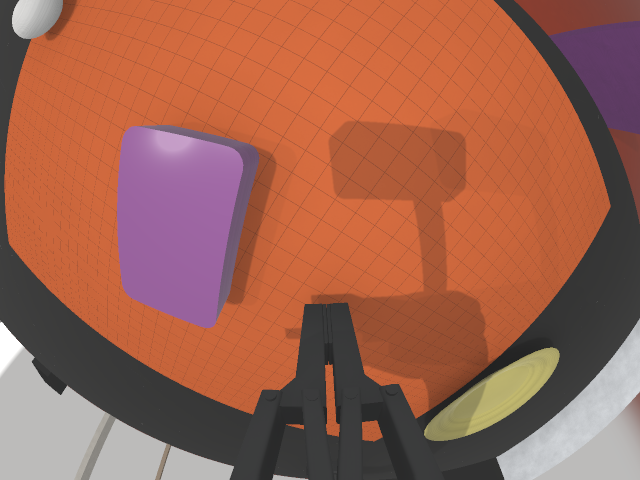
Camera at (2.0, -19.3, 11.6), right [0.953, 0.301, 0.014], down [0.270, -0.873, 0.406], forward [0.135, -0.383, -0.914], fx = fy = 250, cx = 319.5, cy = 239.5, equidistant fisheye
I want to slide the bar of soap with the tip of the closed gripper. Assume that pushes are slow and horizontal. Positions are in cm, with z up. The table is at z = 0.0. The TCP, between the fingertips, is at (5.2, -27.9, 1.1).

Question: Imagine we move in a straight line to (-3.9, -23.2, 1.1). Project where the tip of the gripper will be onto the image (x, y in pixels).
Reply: (174, 190)

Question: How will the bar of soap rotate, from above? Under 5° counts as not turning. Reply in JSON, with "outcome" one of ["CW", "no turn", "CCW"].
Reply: {"outcome": "CCW"}
